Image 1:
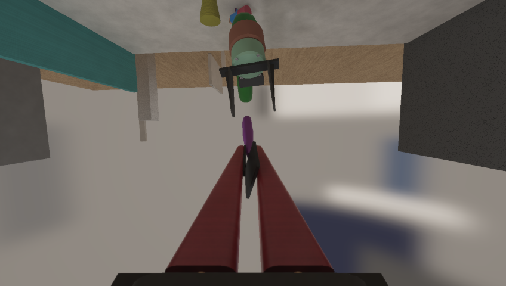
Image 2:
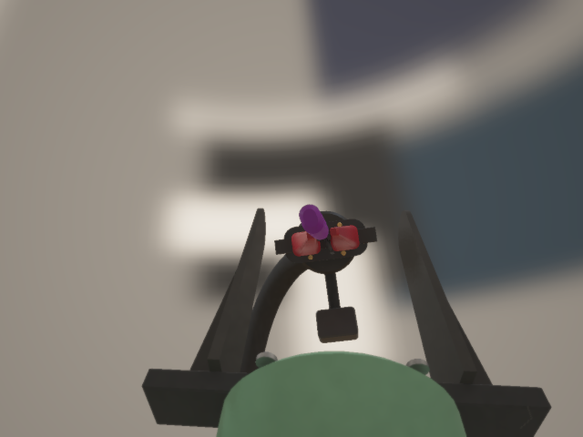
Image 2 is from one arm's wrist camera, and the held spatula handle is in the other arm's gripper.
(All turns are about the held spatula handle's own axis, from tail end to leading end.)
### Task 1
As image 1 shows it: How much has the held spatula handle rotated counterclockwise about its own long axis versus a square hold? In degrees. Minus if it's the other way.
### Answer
-14.6
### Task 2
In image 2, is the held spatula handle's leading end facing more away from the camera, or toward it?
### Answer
toward
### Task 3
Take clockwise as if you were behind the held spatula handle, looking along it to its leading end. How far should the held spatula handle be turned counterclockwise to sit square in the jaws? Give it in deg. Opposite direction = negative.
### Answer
14.6
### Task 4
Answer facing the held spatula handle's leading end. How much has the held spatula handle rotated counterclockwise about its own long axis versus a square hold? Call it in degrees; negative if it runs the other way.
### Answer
14.6
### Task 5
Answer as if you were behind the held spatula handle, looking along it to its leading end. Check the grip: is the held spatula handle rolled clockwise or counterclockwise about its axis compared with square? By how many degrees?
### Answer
clockwise, 14.6°
